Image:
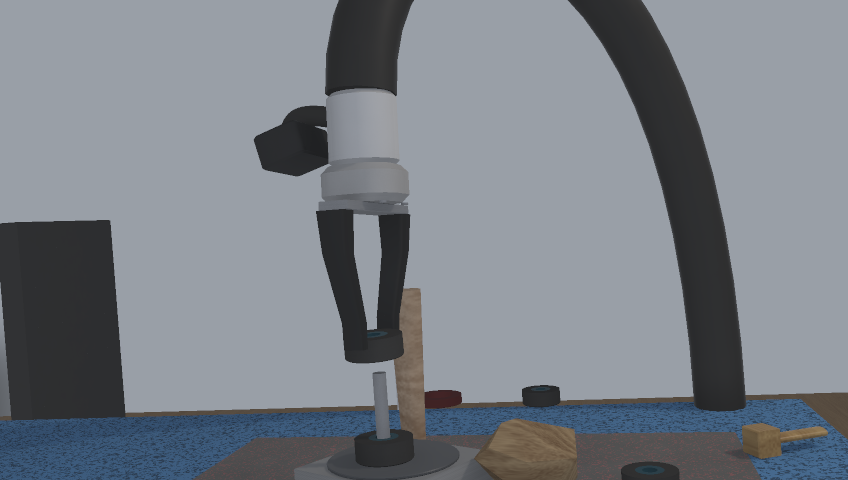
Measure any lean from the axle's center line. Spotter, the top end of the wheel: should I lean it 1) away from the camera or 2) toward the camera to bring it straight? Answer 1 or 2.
1
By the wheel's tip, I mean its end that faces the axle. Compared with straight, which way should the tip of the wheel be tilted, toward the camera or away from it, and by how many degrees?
Toward the camera, 3°
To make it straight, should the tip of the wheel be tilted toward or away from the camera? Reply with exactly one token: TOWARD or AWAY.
TOWARD
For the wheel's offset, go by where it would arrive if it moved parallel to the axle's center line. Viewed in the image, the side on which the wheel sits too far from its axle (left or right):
Left
